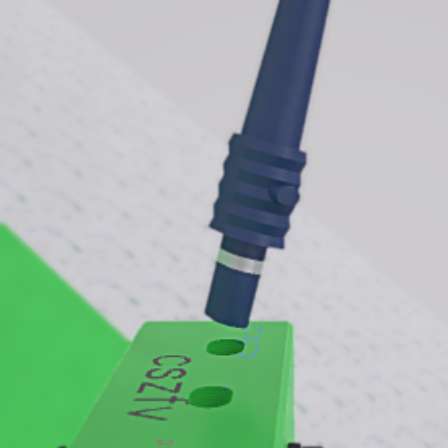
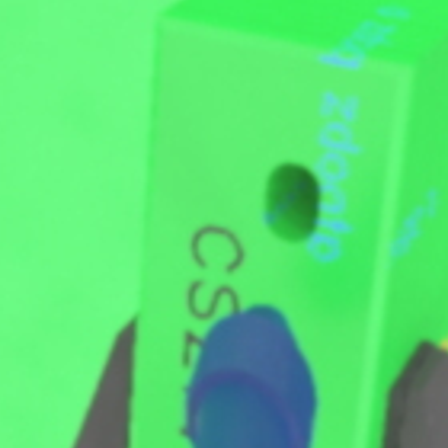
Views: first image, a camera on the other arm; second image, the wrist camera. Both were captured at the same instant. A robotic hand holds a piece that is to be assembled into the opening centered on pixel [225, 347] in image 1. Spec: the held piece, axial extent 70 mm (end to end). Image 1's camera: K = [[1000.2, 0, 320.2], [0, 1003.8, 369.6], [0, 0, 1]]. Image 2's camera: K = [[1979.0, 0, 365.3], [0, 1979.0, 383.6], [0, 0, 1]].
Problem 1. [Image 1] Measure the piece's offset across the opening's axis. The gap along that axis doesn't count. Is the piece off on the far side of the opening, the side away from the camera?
No
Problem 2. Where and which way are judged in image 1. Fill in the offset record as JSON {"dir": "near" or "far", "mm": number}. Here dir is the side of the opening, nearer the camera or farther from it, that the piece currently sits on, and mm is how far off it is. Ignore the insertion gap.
{"dir": "near", "mm": 11.9}
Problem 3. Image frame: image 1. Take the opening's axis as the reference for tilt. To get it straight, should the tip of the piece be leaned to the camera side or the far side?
Lean it 5° to the far side.
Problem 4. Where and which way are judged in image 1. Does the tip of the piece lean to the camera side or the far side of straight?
It leans to the camera side, by 5°.
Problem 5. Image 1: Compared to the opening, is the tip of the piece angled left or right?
Left.
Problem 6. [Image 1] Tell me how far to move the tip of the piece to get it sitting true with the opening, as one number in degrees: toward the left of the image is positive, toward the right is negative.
-15°
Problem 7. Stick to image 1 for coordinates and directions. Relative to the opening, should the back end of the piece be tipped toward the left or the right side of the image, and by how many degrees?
Toward the left side, 15 degrees
